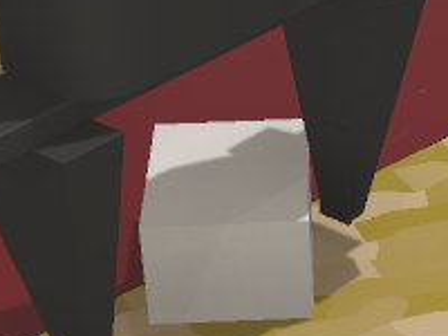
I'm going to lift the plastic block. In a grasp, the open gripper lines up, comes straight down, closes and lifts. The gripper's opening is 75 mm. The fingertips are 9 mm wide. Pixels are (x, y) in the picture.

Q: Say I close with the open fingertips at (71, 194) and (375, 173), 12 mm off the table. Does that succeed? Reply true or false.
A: true
